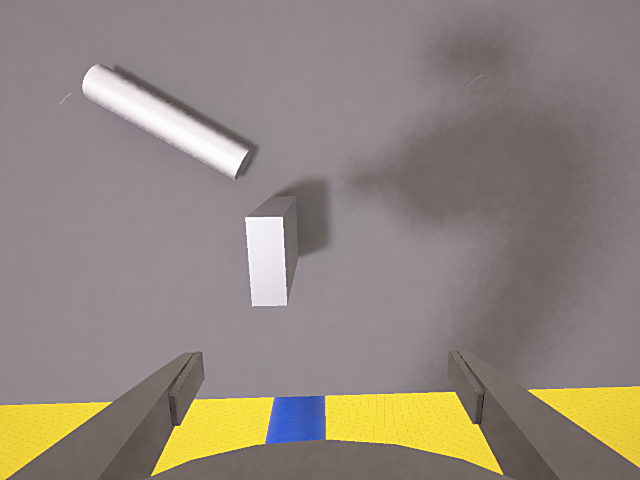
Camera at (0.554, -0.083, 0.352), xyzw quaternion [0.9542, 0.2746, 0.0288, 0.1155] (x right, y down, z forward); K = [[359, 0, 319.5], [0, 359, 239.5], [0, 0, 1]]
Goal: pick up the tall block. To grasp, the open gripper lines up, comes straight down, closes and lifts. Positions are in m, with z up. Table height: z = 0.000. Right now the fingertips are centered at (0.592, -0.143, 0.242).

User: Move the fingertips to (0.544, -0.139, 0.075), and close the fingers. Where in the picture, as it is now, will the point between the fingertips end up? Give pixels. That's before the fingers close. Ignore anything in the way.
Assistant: (274, 208)

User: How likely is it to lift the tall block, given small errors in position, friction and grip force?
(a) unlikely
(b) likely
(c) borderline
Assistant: b
